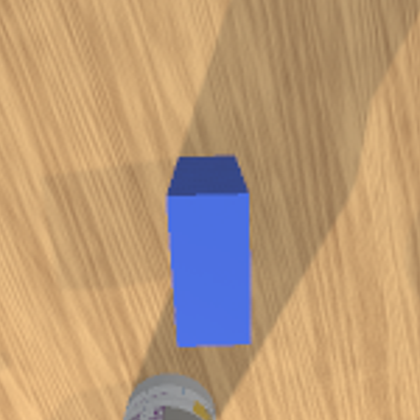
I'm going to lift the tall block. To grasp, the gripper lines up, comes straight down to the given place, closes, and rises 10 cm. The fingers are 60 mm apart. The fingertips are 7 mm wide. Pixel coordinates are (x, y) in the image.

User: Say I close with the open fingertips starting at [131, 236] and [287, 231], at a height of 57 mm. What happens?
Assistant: It's held firmly, and lifts cleanly.
